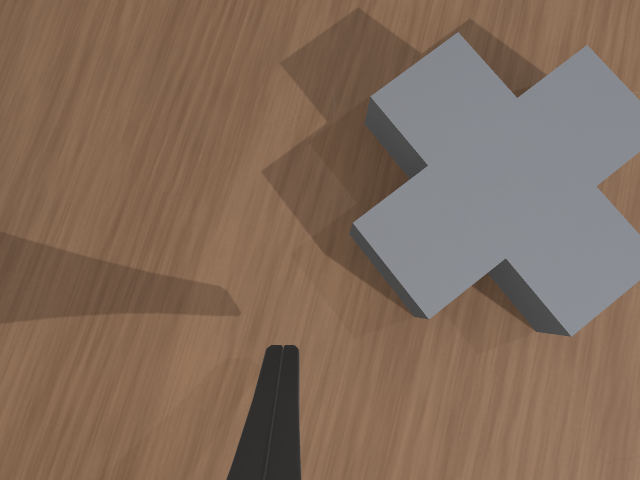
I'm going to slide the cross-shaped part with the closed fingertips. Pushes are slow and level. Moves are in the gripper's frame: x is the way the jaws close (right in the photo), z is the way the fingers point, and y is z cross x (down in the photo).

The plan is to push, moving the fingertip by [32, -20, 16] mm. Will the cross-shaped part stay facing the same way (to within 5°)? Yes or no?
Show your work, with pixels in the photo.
The push goes from [283, 351] to [419, 244].
In the photo, it goes mostly right.
The center of mass is at [498, 185]. Projected to the push's height, it's at [503, 181].
The push's line passes through the center of mass.
Pushing right, through the center of mass, slides it with almost no turn.
Answer: Yes

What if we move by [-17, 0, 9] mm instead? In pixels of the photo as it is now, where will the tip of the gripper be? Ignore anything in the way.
[218, 324]

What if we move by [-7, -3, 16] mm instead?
[263, 297]

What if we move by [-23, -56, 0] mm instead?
[130, 105]
